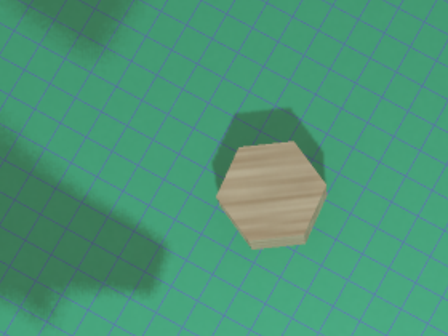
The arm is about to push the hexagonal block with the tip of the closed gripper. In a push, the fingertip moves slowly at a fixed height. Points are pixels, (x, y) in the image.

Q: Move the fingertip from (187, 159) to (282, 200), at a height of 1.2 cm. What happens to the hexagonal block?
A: It slides along with almost no turn.
